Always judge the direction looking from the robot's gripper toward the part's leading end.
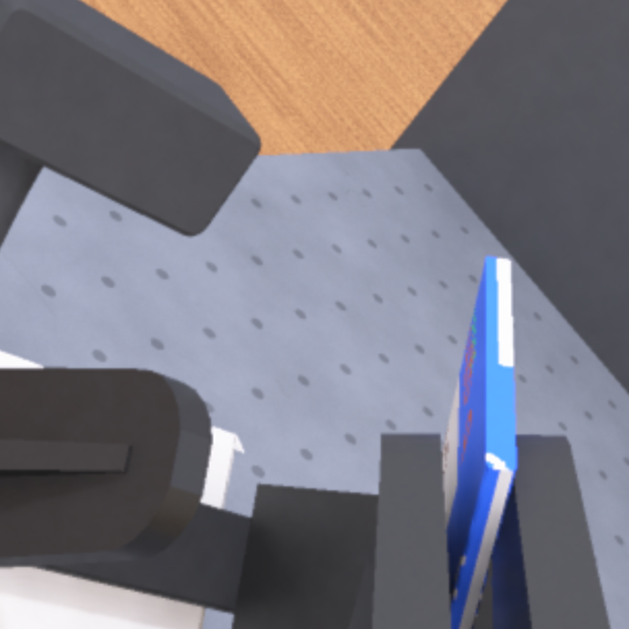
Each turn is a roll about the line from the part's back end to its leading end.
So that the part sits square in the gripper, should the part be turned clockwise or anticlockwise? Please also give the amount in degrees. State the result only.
9° anticlockwise

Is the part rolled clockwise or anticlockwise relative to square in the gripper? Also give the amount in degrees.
9° clockwise

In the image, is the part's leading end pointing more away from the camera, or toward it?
Away
